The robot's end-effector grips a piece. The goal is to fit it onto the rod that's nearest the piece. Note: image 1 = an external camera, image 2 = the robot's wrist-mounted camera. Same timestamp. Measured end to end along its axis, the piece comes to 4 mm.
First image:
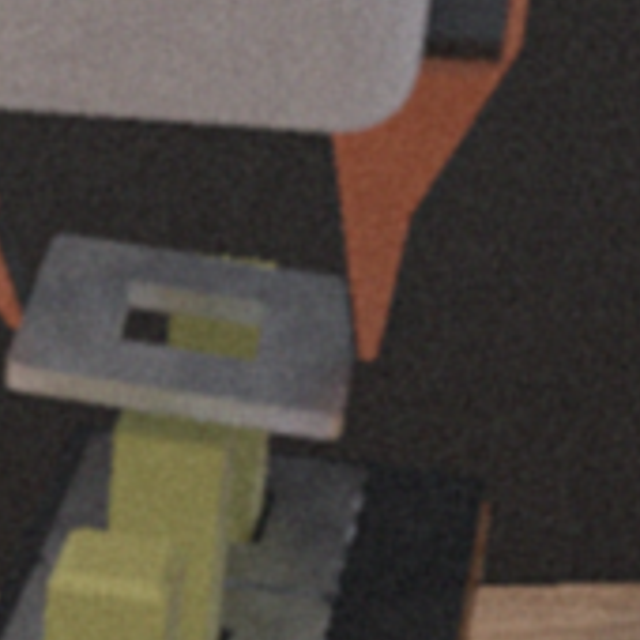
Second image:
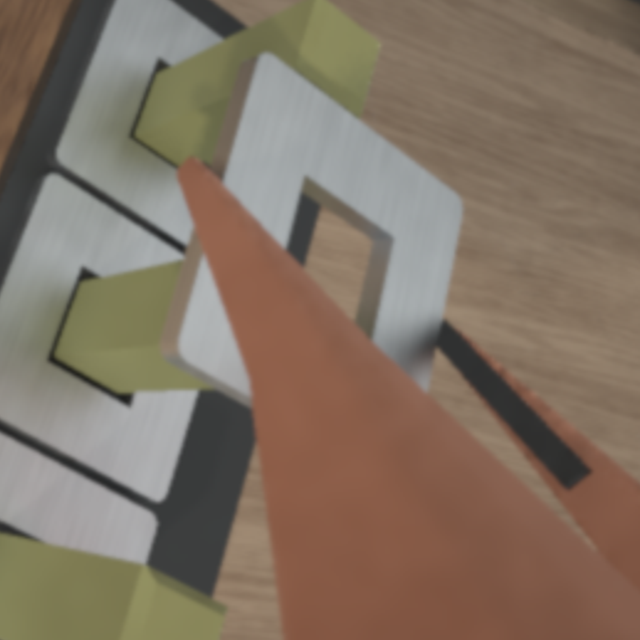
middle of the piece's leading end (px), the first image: (188, 344)
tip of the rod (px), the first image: (179, 401)
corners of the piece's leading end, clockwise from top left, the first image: (52, 255), (360, 304), (338, 442), (2, 388)
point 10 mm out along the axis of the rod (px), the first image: (184, 347)
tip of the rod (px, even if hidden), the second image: (272, 315)
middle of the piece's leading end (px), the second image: (314, 271)
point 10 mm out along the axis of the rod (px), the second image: (318, 309)
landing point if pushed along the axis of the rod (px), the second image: (282, 276)
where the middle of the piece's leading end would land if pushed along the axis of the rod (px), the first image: (185, 383)
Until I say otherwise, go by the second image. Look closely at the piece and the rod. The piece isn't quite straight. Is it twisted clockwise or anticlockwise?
anticlockwise
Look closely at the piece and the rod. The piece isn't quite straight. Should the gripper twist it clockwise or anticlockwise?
clockwise
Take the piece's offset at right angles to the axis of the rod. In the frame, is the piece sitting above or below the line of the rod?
Above
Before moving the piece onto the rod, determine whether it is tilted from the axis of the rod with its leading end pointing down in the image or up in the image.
up
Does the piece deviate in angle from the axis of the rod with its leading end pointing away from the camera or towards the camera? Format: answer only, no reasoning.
towards
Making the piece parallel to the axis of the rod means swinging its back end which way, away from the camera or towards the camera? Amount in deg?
towards, 2°
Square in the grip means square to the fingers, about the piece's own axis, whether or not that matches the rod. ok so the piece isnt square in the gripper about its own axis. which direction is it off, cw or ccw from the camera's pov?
ccw
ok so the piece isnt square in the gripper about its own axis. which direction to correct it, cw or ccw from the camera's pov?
cw
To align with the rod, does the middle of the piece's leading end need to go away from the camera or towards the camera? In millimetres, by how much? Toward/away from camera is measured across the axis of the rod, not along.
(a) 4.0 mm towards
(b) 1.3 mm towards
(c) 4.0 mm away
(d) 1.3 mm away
a
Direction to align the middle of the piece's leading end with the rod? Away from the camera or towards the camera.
towards
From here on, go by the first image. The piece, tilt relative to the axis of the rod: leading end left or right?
left
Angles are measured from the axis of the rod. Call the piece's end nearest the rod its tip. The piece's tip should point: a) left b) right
b
